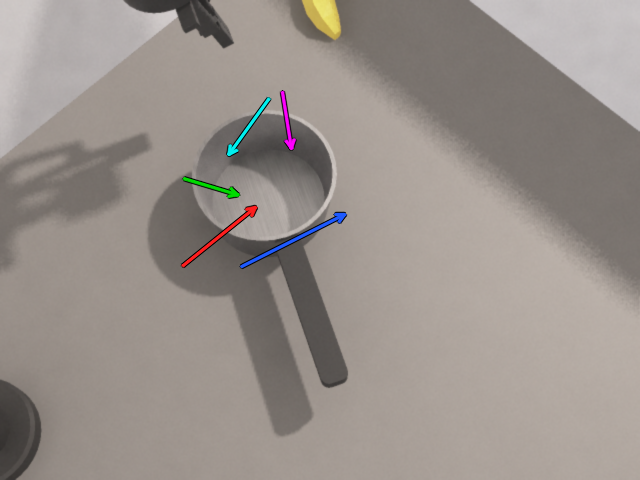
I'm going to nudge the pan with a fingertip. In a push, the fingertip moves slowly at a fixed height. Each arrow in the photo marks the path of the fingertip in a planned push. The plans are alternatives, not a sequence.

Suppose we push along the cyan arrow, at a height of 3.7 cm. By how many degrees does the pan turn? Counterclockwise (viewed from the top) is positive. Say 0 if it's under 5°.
29

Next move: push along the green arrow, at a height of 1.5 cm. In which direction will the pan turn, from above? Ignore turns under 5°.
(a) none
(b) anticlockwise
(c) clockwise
a
